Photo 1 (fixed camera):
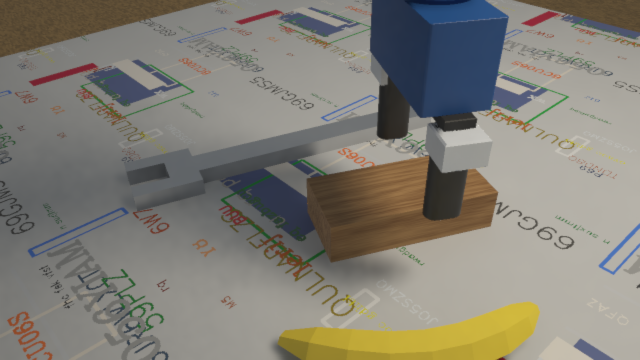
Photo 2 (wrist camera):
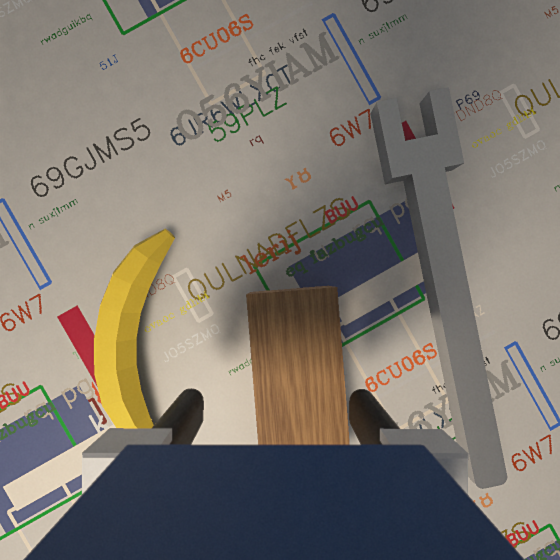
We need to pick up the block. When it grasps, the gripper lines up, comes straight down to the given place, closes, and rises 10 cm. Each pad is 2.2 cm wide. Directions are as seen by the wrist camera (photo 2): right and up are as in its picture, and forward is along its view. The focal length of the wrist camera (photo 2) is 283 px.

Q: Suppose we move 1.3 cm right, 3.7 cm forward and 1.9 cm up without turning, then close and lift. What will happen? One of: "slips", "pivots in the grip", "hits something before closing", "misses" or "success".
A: success

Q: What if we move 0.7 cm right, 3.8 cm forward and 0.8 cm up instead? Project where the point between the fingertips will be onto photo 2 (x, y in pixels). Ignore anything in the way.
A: (288, 369)

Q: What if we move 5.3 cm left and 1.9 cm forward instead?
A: (185, 394)

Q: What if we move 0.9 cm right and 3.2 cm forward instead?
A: (291, 386)

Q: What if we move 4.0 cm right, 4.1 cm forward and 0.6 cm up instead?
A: (336, 371)

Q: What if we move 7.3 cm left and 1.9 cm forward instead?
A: (152, 394)

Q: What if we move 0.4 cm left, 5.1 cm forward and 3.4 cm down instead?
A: (272, 424)

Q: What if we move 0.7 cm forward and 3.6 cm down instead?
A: (276, 468)
